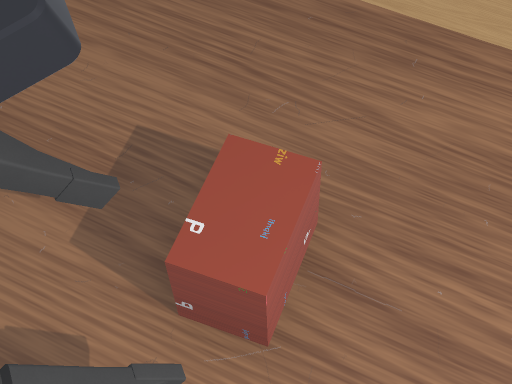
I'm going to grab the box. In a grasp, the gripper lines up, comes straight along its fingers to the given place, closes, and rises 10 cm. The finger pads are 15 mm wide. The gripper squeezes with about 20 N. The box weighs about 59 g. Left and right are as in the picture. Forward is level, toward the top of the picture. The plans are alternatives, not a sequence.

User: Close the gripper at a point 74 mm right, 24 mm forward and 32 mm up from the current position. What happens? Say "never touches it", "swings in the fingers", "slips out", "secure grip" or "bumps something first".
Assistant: never touches it

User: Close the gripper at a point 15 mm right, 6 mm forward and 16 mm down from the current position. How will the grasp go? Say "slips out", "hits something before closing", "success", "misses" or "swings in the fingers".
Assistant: slips out

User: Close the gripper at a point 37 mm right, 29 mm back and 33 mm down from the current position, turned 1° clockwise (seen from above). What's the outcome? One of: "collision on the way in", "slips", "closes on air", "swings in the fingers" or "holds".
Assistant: collision on the way in

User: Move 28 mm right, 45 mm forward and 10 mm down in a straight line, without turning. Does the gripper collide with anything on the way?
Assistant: Yes

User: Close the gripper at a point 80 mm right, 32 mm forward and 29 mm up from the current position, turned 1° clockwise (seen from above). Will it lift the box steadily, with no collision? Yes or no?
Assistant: No

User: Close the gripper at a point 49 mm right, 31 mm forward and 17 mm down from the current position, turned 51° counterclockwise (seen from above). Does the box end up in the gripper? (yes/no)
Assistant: yes

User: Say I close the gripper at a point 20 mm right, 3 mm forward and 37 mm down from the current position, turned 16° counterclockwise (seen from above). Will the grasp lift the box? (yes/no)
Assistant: no

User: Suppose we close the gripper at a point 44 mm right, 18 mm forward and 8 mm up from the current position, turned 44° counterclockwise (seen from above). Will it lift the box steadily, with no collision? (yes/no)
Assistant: yes

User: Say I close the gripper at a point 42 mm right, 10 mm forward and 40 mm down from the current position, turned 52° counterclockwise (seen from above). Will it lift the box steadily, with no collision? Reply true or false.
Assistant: true

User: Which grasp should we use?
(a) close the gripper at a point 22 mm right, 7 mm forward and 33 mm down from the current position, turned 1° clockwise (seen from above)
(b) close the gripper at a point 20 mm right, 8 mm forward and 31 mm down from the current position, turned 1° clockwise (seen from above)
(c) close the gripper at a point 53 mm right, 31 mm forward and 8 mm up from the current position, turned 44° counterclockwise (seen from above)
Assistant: (c)
